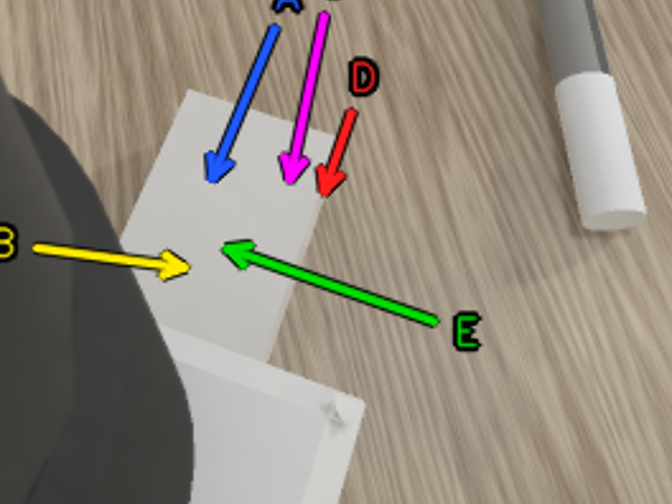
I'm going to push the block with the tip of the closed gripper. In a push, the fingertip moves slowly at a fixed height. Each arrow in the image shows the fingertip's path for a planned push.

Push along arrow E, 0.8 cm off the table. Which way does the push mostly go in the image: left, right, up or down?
left

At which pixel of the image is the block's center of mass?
(219, 241)

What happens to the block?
It slides along with almost no turn.
